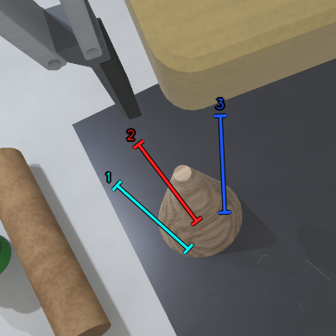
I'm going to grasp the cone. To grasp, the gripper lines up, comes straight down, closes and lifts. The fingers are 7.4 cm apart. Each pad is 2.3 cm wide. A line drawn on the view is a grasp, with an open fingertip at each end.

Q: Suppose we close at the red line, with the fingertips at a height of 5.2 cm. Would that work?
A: Yes.
